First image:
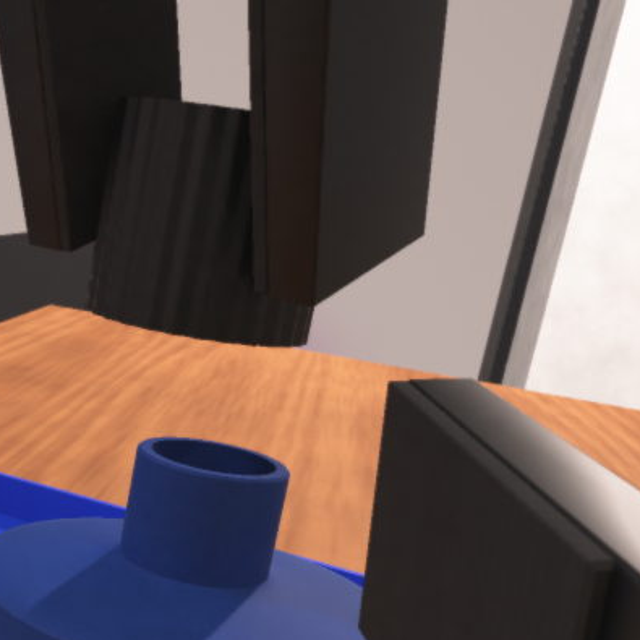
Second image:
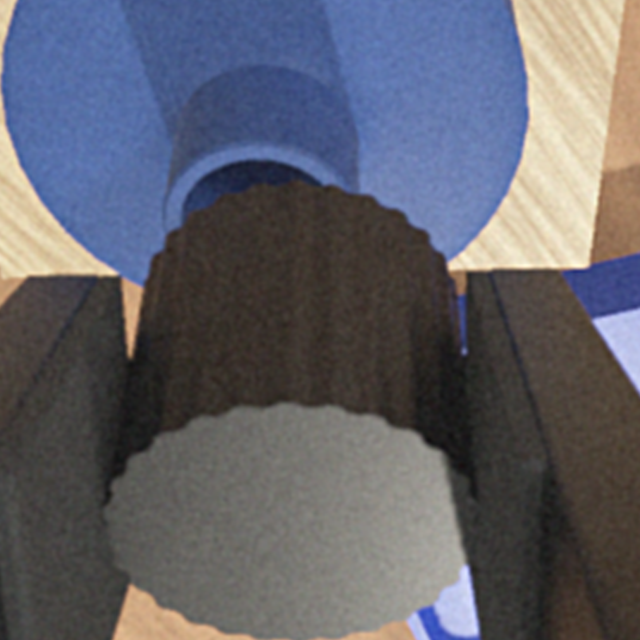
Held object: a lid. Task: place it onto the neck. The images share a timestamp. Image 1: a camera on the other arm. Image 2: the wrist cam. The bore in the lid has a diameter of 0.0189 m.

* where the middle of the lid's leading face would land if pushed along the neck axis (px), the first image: (171, 449)
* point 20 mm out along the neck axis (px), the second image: (249, 384)
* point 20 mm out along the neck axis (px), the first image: (247, 281)
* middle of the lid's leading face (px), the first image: (194, 324)
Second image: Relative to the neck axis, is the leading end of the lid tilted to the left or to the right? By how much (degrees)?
0.0 degrees
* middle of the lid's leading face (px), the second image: (301, 310)
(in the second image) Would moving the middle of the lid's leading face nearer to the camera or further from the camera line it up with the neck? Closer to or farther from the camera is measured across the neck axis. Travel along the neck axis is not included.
further
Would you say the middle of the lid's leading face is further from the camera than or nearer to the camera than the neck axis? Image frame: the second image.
nearer
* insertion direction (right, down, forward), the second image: [-0.04, -0.69, 0.72]
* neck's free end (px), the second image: (261, 226)
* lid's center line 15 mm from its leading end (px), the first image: (220, 186)
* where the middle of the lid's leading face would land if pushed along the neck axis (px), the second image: (305, 201)
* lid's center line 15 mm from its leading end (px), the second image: (296, 450)
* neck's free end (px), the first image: (213, 456)
